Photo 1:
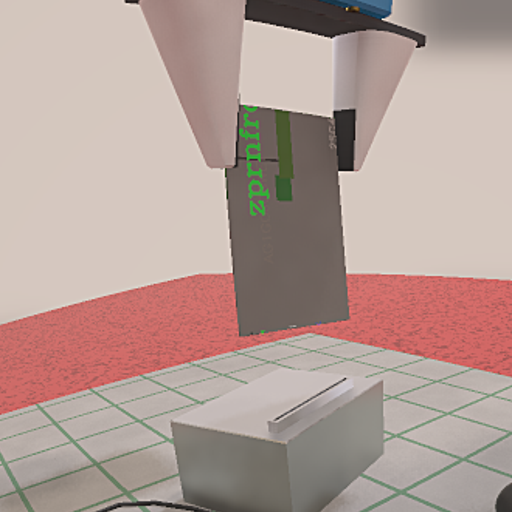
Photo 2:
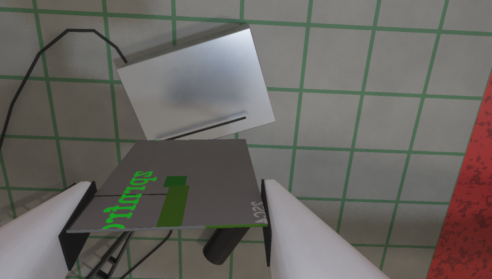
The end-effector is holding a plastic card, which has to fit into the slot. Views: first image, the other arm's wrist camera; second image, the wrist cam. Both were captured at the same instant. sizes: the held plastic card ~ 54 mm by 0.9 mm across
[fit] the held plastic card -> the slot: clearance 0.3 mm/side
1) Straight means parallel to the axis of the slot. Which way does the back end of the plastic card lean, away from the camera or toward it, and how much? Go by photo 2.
Toward the camera, 7 degrees.

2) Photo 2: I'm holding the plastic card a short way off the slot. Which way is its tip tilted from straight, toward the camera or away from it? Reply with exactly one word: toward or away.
away

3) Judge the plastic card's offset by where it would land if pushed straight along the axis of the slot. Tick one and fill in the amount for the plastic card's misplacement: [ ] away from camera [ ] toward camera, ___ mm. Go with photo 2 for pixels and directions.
Toward camera, 4.4 mm

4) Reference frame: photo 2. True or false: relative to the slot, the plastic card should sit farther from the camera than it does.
True

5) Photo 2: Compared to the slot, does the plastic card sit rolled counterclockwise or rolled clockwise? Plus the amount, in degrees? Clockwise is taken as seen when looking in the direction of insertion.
17° clockwise

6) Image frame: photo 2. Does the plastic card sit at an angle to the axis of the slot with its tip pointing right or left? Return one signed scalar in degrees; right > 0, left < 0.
-1
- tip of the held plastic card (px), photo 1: (298, 327)
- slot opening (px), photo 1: (314, 396)
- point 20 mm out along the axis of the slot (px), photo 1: (311, 347)
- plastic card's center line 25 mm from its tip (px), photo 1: (293, 262)
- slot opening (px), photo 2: (201, 130)
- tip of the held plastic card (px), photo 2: (192, 140)
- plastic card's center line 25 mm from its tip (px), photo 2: (188, 156)
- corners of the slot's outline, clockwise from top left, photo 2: (158, 141), (244, 116), (245, 119), (159, 143)
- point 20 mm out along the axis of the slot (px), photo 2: (197, 143)
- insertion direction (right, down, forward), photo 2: [-0.02, -0.38, 0.92]
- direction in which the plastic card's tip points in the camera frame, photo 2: [-0.07, -0.28, 0.96]
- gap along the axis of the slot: 27.5 mm
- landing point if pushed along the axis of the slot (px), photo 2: (198, 122)
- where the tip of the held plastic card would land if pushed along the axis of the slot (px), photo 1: (303, 395)
